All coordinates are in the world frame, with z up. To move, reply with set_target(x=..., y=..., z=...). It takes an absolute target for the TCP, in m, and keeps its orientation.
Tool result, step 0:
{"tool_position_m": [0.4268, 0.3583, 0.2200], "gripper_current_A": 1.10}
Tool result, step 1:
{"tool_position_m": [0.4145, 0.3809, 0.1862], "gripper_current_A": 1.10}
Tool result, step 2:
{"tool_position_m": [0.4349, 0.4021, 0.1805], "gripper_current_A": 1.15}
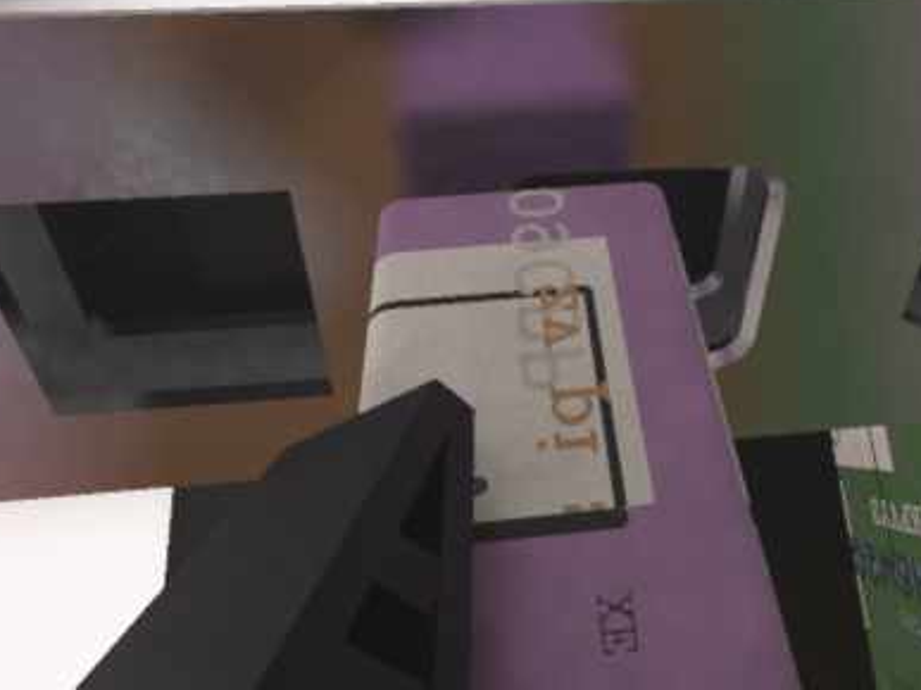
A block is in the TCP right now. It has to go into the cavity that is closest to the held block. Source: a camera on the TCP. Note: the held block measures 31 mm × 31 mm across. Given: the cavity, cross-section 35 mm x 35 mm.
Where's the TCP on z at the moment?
0.1805
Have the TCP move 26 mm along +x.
set_target(x=0.4609, y=0.4021, z=0.1805)
